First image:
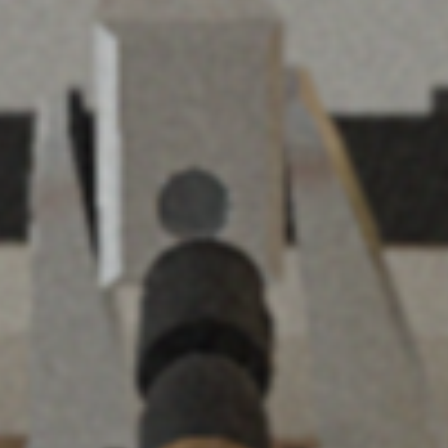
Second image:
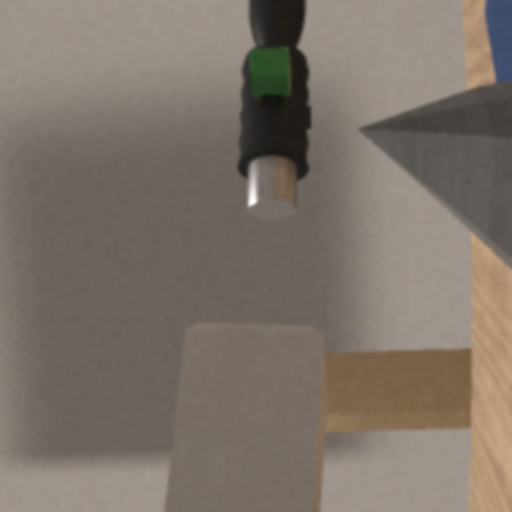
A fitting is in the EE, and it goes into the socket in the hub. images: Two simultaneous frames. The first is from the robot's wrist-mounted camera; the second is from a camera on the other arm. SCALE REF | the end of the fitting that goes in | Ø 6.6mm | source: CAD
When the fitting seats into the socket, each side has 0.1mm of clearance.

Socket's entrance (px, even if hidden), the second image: (261, 343)
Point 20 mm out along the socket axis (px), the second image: (273, 210)
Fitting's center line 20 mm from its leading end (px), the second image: (275, 89)
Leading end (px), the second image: (271, 210)

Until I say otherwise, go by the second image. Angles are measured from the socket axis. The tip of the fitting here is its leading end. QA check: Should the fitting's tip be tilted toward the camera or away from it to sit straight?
The tip should be tilted 4° toward the camera.

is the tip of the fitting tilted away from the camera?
yes
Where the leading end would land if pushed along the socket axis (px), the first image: (194, 225)
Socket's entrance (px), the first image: (194, 206)
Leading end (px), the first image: (203, 273)
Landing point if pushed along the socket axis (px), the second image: (260, 338)
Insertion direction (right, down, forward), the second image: [-0.09, 0.96, -0.26]

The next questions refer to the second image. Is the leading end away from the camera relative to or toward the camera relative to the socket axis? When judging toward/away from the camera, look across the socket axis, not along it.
Toward

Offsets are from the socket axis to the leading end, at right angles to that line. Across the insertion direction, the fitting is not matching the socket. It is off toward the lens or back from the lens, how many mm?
Toward the lens, 1.7 mm.

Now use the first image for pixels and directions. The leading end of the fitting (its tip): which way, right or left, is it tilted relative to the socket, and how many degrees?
Right, 2°

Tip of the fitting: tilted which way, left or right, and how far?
2° to the right
